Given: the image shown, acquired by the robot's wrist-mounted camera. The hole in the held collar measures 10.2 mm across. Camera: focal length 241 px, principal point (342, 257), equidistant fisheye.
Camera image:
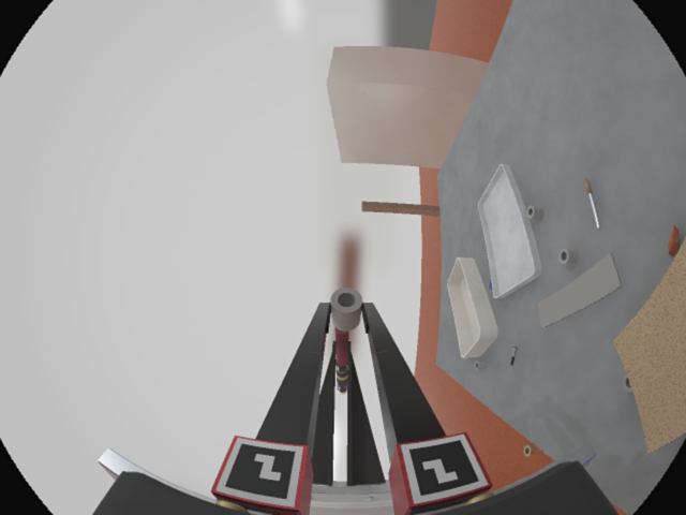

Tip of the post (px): (341, 327)
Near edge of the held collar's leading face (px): (346, 331)
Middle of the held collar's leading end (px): (346, 319)
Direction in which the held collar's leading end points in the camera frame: [0.00, 0.74, 0.68]
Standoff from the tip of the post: 12 mm
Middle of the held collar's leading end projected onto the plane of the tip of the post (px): (345, 328)
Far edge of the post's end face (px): (342, 321)
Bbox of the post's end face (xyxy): [334, 321, 349, 333]
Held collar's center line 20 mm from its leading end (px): (346, 299)
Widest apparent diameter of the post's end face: 14 px
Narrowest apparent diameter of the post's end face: 12 px
